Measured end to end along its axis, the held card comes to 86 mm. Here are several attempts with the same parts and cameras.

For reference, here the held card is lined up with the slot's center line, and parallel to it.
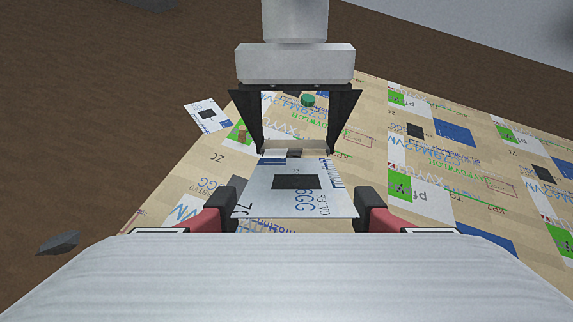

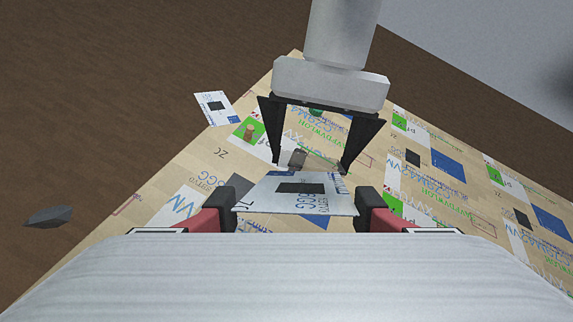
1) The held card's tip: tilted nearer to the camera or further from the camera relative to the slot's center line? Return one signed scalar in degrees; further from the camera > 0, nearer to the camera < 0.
+9
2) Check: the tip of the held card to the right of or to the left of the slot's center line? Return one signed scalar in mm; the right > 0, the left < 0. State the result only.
-6.6
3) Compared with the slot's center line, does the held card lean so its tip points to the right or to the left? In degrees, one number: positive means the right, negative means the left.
+4
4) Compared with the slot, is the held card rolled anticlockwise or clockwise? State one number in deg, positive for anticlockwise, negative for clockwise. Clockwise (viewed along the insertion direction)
+10

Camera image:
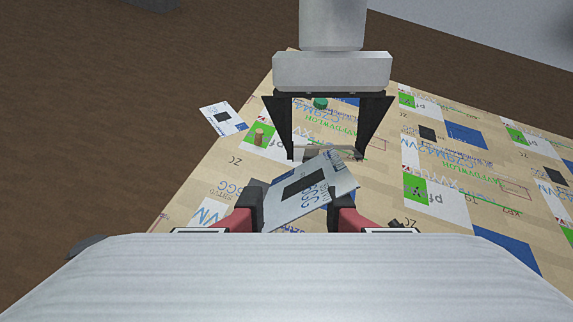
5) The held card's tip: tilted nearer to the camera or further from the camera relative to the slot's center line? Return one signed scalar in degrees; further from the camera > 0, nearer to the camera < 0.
+4
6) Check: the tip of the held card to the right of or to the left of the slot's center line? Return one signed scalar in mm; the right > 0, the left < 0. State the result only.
-20.9
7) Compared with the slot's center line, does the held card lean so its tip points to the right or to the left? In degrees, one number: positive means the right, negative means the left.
+1
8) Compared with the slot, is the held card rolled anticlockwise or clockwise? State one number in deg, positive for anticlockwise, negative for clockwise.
+30

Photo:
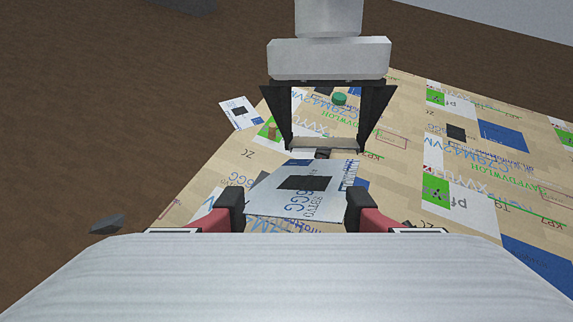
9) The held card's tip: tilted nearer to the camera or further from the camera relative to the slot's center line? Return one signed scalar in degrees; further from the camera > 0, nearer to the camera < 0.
0
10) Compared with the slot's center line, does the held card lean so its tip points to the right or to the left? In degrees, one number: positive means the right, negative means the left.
+12
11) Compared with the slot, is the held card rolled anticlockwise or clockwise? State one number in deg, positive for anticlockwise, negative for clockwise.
+6

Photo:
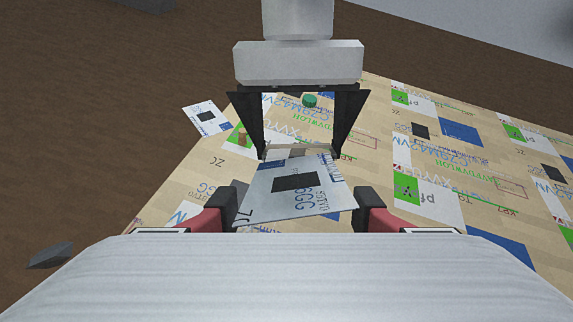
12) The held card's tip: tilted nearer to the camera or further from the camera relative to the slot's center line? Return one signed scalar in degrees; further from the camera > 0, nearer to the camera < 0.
0
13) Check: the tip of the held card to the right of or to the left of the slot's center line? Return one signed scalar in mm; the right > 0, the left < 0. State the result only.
-4.0
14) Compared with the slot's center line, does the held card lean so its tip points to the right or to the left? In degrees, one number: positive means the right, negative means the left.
-1
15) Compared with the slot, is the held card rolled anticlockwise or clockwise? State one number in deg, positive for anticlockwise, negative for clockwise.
+8

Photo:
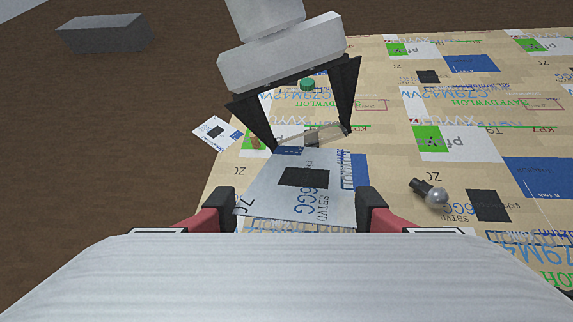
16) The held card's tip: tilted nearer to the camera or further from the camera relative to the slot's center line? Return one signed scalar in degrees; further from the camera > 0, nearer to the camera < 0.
0
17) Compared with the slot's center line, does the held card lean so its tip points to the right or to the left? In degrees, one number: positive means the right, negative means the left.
+12
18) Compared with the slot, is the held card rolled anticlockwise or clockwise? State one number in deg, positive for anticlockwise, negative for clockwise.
-19

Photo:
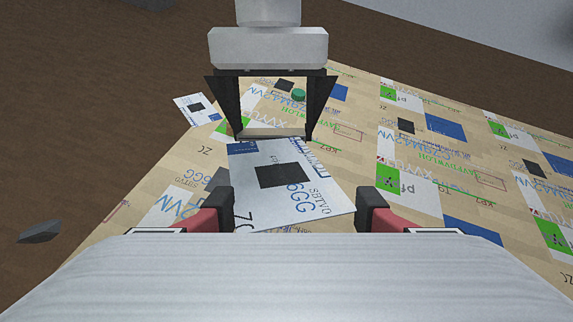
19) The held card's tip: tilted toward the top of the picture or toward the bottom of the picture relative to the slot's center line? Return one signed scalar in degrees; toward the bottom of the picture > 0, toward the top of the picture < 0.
-12
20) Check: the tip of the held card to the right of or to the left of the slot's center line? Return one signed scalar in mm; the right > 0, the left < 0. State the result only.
-2.4
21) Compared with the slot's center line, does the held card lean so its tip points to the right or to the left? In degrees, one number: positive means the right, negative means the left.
-17
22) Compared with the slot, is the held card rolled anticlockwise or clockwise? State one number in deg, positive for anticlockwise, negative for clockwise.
0

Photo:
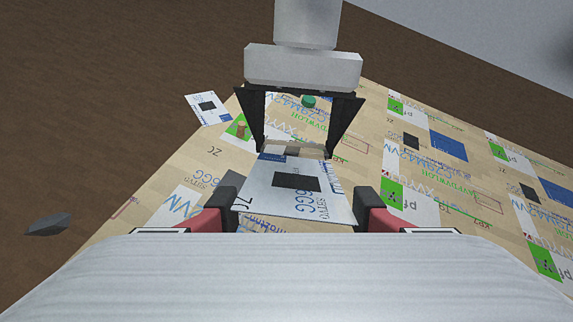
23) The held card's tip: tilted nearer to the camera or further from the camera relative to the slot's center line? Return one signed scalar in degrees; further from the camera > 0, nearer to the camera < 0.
0
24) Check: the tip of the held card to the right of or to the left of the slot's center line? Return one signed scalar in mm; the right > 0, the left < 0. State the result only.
+0.5
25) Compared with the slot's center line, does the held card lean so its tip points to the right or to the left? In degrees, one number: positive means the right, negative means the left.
0
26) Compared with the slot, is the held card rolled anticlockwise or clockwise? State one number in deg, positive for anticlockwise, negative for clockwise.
-3
